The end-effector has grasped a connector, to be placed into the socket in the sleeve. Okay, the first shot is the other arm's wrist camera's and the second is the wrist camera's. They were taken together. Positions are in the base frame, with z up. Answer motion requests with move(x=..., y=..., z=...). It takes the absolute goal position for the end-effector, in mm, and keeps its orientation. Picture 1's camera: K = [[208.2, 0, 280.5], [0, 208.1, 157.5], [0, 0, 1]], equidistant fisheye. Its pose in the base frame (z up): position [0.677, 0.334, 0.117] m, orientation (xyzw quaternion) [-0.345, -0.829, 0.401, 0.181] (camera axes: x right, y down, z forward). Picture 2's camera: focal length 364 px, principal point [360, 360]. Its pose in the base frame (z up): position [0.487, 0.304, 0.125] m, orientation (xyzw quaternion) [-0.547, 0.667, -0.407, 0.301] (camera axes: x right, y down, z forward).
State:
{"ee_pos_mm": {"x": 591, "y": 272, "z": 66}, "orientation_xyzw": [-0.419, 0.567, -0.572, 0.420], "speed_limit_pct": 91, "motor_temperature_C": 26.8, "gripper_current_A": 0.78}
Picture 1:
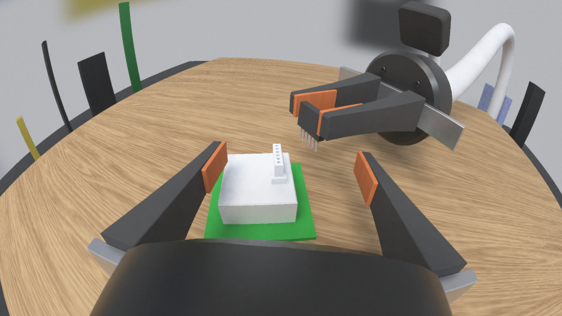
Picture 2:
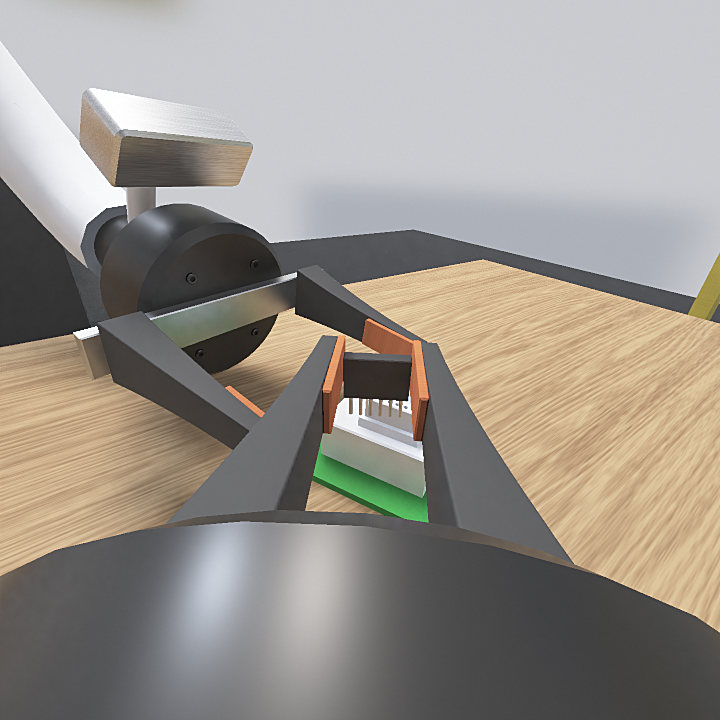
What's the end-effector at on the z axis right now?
66
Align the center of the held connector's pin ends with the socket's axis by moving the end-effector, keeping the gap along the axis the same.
move(x=605, y=260, z=66)
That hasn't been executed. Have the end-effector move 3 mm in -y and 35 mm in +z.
move(x=591, y=269, z=101)
